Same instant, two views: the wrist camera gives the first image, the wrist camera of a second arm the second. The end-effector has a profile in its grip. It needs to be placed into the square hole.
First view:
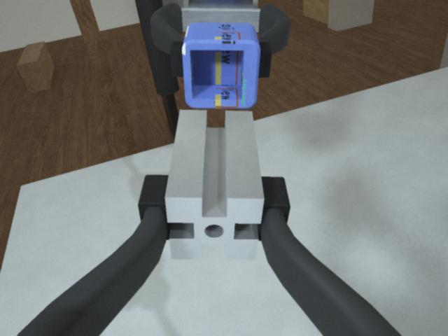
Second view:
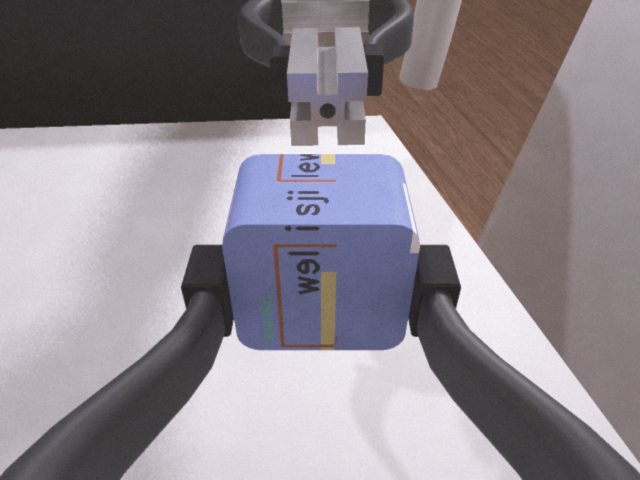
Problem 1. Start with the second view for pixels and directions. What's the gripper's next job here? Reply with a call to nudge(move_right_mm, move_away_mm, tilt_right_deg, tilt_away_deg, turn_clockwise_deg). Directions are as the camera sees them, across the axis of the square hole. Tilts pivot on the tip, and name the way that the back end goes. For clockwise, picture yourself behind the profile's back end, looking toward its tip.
nudge(-0.2, 0.0, 0, 0, -1)
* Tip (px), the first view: [215, 140]
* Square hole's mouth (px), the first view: [217, 75]
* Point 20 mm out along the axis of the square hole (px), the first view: [216, 91]
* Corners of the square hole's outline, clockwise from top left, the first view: [189, 49], [244, 50], [241, 99], [192, 99]
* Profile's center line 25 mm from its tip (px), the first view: [215, 176]
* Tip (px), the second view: [327, 111]
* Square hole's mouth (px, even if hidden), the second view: [329, 213]
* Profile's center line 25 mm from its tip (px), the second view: [327, 85]
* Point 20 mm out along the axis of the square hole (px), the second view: [328, 176]
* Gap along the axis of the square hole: 67.4 mm
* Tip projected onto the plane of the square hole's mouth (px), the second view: [330, 213]
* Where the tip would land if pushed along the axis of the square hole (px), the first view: [216, 75]
